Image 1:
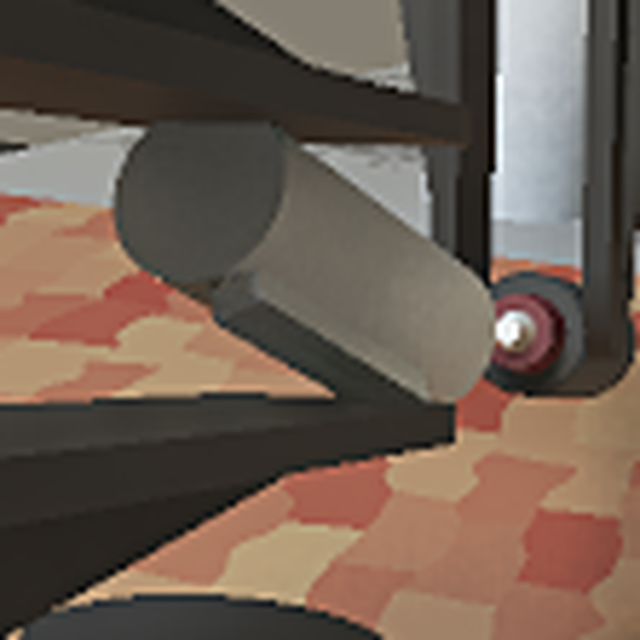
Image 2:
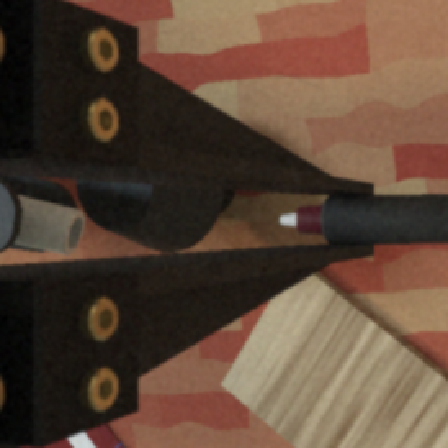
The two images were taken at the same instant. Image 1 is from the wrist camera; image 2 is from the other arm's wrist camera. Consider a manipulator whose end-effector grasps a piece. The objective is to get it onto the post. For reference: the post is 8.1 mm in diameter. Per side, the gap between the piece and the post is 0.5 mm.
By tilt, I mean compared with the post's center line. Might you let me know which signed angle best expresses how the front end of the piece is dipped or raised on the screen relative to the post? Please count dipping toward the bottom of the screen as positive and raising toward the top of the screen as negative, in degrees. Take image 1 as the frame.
+15°
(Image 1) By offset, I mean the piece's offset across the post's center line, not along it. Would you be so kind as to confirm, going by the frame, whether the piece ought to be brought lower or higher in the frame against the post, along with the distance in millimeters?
Higher, 2 mm
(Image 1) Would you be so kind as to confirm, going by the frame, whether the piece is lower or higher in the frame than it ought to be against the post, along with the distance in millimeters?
Lower, 2 mm
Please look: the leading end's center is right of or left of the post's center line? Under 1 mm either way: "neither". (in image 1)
right
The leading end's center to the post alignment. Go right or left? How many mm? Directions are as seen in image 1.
3 mm left
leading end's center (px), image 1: (421, 337)
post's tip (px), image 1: (507, 330)
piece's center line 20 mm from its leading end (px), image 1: (299, 256)
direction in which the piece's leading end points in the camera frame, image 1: [0.29, 0.32, 0.90]
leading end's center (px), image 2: (75, 233)
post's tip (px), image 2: (281, 220)
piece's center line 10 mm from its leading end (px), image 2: (36, 224)
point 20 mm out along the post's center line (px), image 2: (207, 220)
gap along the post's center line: 58 mm
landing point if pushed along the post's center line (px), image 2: (284, 231)
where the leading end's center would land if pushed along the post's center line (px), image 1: (538, 351)
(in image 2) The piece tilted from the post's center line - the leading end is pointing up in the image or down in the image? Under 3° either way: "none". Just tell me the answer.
down
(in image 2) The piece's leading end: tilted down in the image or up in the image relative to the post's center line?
down
